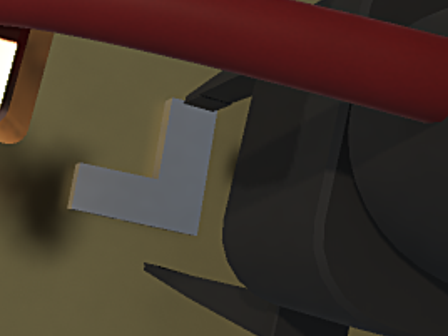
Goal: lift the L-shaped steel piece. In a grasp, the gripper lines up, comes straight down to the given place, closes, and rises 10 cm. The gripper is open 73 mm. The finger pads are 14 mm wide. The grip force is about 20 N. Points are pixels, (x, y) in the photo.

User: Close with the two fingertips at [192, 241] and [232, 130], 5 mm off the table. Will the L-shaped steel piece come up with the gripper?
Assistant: No.
